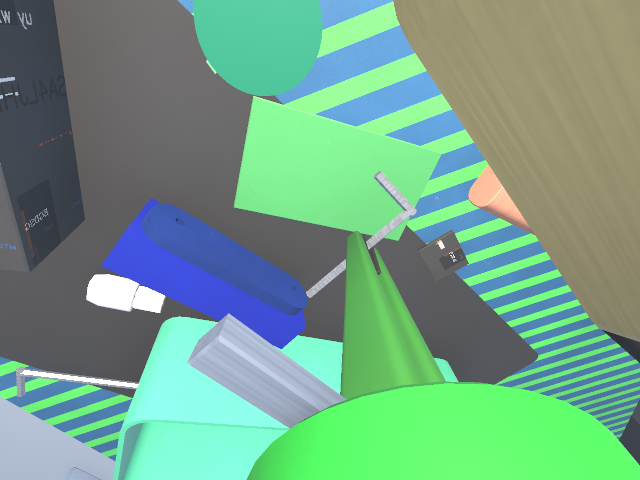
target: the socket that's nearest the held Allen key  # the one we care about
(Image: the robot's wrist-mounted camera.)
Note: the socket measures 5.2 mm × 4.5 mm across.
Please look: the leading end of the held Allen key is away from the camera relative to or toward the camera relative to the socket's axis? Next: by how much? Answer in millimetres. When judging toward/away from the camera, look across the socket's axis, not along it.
1.6 mm away
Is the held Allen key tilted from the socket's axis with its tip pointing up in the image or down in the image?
up
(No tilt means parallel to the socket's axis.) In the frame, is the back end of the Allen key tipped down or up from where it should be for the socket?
down
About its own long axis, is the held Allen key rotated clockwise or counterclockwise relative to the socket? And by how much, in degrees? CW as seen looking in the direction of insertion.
Unclear from this view: probably between 53.0° clockwise and 4.0° counterclockwise. I'd look again from closer, or from another side.
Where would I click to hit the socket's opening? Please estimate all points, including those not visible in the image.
[295, 289]
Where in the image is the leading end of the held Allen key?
[308, 295]
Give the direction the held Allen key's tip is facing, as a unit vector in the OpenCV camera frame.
[-0.71, 0.64, 0.30]
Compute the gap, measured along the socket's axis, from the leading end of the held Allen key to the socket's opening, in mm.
2.8
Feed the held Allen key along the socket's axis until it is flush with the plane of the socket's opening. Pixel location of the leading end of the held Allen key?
[305, 298]
